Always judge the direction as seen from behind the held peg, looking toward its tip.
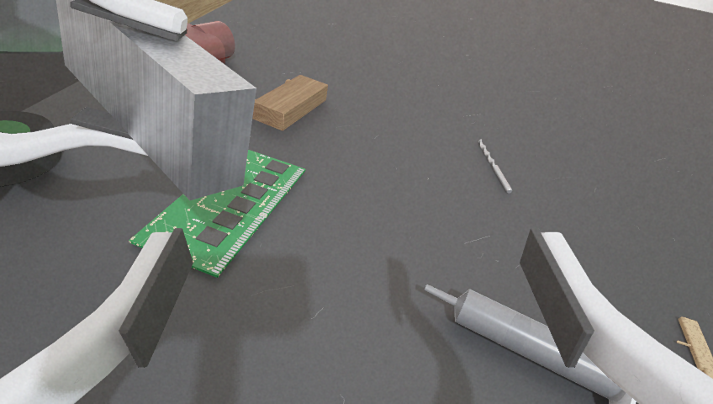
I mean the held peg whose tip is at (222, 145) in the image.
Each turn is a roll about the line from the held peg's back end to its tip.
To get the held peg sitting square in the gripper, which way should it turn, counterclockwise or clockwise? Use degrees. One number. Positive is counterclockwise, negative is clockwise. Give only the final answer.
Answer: 6
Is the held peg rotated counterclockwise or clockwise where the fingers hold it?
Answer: clockwise
